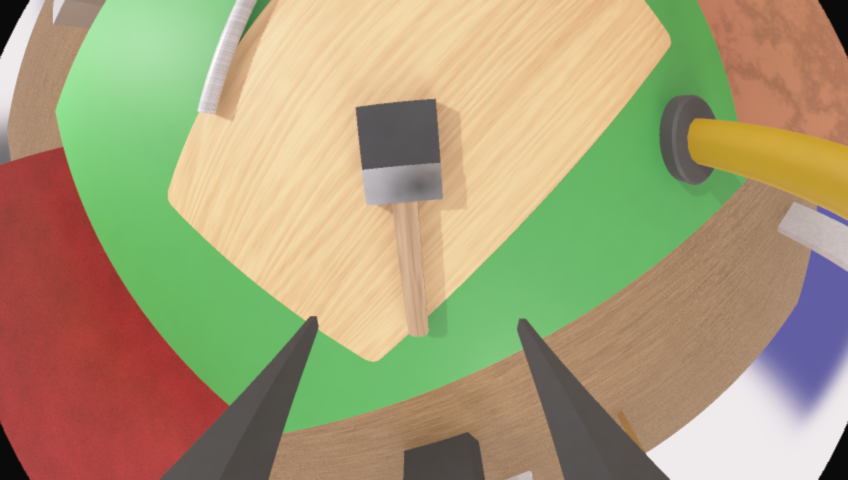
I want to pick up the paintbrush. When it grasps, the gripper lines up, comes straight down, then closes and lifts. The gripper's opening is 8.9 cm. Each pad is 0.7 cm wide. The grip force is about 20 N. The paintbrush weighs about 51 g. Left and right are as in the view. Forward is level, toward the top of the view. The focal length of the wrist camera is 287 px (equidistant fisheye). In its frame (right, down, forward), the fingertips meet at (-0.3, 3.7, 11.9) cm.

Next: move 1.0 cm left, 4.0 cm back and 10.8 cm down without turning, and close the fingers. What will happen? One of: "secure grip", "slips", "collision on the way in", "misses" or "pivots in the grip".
secure grip

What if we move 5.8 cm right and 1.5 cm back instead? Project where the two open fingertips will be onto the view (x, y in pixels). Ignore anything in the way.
(448, 348) and (611, 334)

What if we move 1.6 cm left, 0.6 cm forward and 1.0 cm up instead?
(274, 320) and (490, 328)
